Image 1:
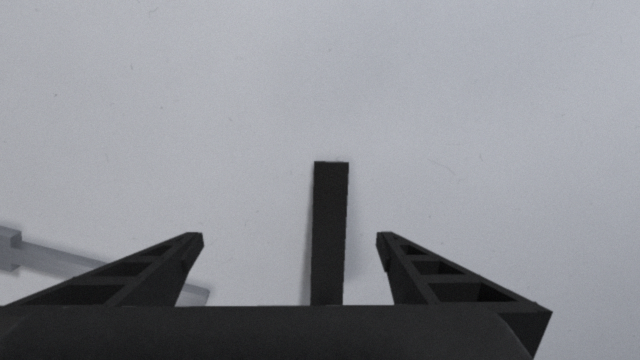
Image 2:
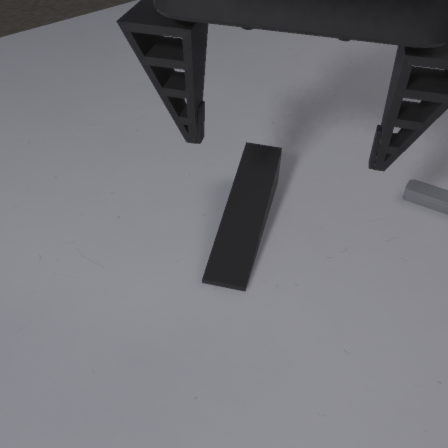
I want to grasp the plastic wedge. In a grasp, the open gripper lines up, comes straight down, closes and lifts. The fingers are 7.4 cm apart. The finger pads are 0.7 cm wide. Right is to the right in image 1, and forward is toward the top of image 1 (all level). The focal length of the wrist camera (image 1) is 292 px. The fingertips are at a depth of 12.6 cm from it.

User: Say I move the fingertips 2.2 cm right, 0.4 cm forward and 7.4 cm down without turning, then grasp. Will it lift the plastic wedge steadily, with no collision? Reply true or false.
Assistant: false

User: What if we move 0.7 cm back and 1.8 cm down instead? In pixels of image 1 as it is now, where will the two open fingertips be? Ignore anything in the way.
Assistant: [218, 231] and [367, 231]
